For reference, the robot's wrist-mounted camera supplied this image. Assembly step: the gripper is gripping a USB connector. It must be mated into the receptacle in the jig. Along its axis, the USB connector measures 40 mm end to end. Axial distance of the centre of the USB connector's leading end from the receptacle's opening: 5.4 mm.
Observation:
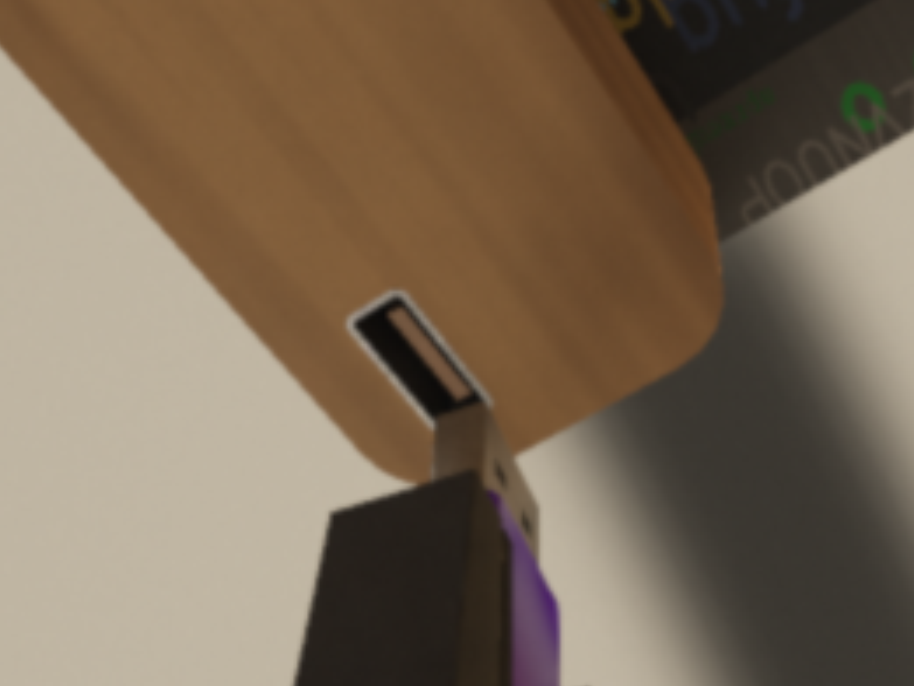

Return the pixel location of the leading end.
[488, 462]

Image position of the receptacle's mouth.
[420, 364]

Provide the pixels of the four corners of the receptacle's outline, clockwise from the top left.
[350, 323], [398, 292], [488, 404], [441, 431]

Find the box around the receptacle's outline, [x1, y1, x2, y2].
[350, 292, 488, 431]

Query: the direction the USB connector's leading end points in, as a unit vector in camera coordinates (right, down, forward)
[0.00, -0.68, 0.73]

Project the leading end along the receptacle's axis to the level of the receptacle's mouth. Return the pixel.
[492, 426]

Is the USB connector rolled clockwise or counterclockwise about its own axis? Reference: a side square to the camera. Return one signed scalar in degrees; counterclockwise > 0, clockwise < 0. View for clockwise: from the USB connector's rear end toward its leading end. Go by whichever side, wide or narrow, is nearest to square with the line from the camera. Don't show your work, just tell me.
+24

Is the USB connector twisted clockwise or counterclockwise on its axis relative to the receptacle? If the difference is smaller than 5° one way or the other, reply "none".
clockwise

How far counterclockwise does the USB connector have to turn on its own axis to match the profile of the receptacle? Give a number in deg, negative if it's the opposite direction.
+13

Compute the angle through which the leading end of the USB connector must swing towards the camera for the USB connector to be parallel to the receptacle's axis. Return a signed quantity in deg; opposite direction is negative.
-4

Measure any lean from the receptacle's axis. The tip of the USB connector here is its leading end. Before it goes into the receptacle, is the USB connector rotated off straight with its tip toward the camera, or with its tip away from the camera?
It's rotated with its tip toward the camera.

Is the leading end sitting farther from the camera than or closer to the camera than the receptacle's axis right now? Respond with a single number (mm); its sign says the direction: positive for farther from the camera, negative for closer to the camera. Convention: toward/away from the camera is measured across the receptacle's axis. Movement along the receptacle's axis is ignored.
+4.9

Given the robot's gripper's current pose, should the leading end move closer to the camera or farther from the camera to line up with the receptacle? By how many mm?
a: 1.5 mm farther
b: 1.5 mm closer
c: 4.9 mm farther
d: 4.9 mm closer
d

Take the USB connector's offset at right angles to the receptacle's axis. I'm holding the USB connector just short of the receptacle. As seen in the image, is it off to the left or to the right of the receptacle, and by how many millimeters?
To the right, 6.7 mm

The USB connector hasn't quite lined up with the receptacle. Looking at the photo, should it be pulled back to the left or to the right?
It should be pulled back to the left.

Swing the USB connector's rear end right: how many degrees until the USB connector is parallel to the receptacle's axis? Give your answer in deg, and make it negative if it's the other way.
-3
